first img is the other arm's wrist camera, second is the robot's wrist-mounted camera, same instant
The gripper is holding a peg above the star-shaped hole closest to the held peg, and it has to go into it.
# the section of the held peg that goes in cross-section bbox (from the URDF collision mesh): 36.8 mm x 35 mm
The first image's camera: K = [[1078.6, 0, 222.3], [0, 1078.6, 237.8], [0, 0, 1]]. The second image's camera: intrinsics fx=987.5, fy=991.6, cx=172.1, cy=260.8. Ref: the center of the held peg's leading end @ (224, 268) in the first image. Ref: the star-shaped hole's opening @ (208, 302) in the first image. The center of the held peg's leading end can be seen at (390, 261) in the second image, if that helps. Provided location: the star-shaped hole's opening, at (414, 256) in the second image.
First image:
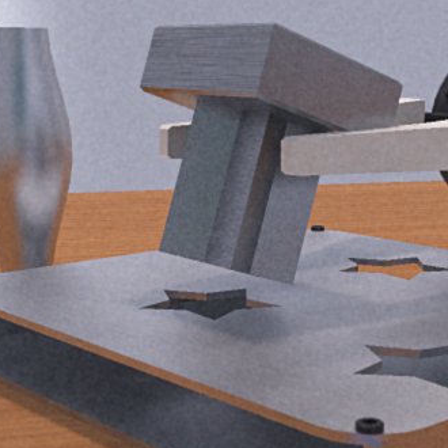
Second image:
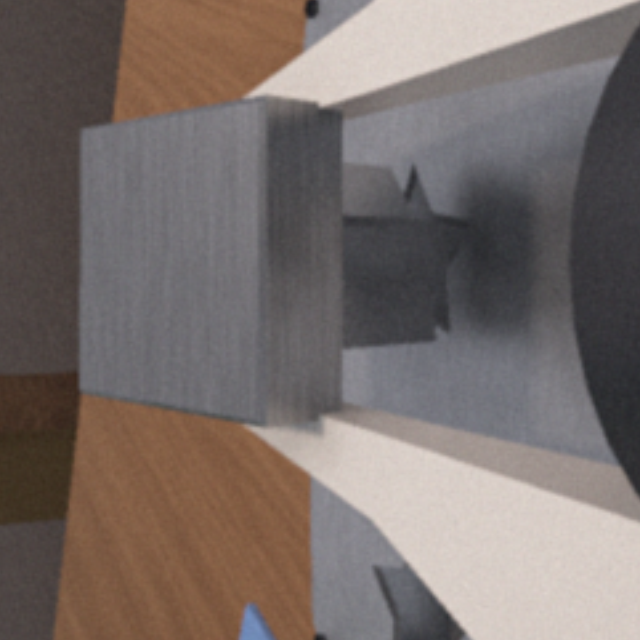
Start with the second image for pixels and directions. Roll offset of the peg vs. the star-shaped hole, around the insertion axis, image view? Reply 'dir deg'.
cw 1.7

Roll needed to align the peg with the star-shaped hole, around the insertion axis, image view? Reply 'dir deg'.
ccw 1.7

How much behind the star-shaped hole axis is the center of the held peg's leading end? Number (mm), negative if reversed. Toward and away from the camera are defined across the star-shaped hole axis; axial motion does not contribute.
-4.5

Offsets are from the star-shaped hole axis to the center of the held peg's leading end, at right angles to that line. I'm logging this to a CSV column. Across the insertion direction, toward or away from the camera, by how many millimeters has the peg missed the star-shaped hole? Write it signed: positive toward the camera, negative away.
4.5

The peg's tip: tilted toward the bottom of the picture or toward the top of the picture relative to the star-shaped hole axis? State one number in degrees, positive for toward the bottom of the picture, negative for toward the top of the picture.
0.1

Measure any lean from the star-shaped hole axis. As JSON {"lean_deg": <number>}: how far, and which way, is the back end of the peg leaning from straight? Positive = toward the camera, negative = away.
{"lean_deg": 18.1}
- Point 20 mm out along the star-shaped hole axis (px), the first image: (209, 229)
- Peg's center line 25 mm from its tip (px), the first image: (246, 178)
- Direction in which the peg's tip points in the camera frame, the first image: [-0.25, 0.97, -0.03]
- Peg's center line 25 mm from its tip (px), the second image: (305, 261)
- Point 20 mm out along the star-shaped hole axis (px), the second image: (332, 256)
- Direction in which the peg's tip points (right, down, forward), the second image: [0.78, 0.00, 0.63]
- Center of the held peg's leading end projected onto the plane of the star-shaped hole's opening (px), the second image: (427, 261)
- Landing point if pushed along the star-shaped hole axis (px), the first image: (223, 300)
